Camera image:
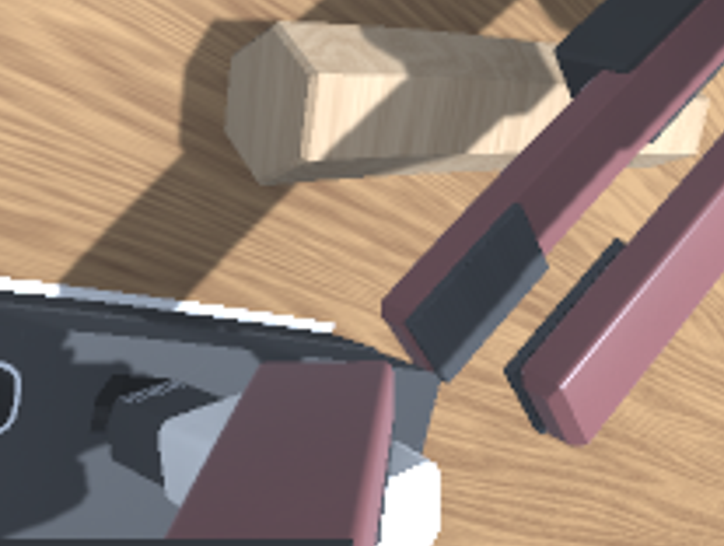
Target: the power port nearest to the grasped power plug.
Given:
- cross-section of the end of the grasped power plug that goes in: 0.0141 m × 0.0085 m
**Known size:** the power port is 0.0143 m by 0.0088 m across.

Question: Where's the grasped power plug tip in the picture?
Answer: [147, 416]
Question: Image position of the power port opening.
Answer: [136, 405]
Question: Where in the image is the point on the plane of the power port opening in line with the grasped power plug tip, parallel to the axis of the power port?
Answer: [130, 407]
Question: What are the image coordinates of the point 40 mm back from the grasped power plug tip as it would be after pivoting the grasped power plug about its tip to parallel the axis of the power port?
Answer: [329, 511]
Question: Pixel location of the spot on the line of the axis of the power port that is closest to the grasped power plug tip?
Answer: [153, 414]
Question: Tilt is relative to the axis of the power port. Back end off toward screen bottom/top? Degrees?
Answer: Toward screen top, 2.2°
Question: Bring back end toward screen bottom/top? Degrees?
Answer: Toward screen bottom, 2.2°
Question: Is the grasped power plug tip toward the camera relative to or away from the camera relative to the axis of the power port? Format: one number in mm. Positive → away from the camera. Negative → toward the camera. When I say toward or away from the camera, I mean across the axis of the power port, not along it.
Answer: -0.6
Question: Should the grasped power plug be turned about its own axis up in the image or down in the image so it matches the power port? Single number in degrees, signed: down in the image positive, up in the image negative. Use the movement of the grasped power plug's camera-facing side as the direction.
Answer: -19.4
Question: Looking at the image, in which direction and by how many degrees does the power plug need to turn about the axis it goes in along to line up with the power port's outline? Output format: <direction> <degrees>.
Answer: clockwise 19.4
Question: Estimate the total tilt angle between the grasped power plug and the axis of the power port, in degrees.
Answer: 2.3 degrees
